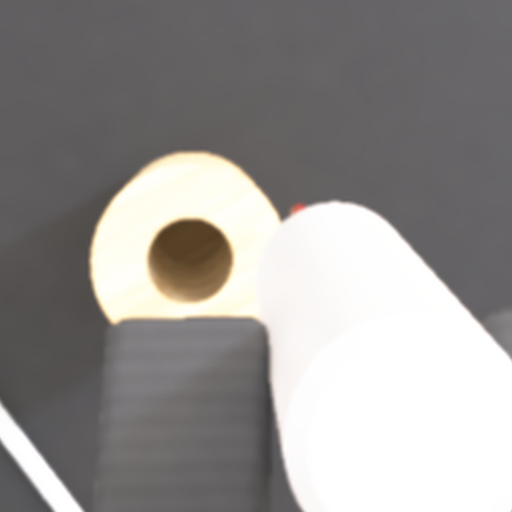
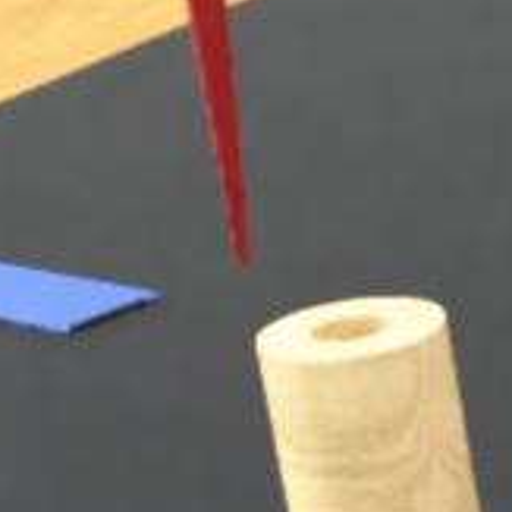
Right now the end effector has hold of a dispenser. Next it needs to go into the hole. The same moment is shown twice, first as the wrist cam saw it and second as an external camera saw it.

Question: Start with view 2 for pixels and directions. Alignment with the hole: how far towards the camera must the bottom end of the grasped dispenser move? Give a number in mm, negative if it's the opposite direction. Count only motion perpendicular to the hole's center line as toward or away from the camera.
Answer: 7
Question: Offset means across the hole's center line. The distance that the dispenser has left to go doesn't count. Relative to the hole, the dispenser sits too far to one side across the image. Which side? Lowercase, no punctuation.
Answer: left
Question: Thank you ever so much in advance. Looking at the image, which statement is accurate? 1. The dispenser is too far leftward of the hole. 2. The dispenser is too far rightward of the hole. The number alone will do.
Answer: 1
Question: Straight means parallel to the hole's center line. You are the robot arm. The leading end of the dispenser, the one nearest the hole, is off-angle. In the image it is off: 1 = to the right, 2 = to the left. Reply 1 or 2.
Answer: 2
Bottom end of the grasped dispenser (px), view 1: (299, 211)
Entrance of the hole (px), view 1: (190, 260)
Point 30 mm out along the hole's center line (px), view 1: (189, 287)
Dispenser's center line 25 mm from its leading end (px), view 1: (312, 239)
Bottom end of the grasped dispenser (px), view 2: (244, 264)
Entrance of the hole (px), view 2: (351, 328)
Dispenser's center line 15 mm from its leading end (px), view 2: (224, 129)
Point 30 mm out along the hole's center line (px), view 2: (301, 57)
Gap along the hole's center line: 7 mm
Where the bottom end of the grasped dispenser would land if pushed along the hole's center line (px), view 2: (256, 323)
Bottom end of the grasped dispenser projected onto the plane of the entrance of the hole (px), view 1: (295, 207)
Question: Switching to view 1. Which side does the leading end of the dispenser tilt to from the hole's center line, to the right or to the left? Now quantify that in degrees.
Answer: 0 degrees
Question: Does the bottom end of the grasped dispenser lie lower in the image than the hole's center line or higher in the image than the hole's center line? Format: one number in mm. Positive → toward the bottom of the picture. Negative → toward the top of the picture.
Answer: -5
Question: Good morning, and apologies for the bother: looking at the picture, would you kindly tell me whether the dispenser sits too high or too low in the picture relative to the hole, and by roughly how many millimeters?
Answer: Too high, by 5 mm
